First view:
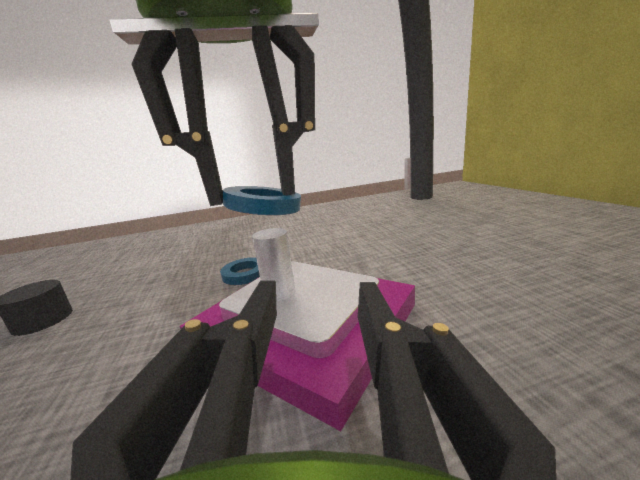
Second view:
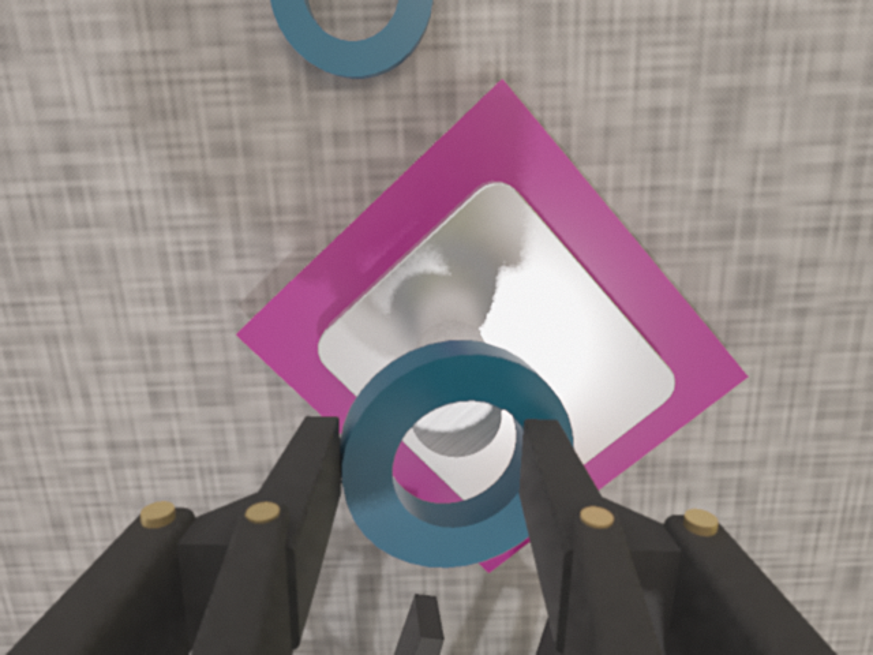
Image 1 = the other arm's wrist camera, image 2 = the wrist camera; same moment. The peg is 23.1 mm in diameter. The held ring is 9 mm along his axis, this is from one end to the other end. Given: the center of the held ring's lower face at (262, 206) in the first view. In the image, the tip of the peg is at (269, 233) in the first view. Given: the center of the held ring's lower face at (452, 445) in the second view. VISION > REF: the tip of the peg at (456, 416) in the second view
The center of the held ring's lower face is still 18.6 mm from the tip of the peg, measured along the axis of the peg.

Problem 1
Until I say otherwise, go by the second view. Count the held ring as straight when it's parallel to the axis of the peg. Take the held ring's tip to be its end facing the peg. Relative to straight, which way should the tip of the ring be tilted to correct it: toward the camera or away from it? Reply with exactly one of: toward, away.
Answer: away
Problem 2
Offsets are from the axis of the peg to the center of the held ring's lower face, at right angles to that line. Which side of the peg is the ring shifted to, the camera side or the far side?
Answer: The camera side, 1.8 mm.
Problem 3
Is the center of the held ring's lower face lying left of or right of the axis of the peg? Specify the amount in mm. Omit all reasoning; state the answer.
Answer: 1.4 mm left
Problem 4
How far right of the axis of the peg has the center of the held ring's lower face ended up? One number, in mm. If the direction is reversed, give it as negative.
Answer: -1.4
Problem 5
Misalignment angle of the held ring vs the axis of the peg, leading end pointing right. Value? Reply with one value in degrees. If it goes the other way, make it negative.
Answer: -12
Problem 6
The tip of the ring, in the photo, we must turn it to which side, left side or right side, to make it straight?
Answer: right
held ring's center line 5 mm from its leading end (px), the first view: (262, 198)
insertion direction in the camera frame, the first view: [0.10, 0.94, 0.34]
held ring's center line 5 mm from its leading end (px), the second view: (457, 456)
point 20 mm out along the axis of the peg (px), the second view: (459, 455)
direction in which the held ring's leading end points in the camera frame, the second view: [-0.21, -0.30, 0.93]
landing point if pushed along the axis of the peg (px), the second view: (450, 409)
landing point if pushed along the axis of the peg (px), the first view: (267, 233)
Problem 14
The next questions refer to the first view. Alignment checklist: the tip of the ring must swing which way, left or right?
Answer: right
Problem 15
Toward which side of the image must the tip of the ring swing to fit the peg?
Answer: Right
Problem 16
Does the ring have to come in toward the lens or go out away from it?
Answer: in
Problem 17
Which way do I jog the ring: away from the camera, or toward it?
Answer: toward
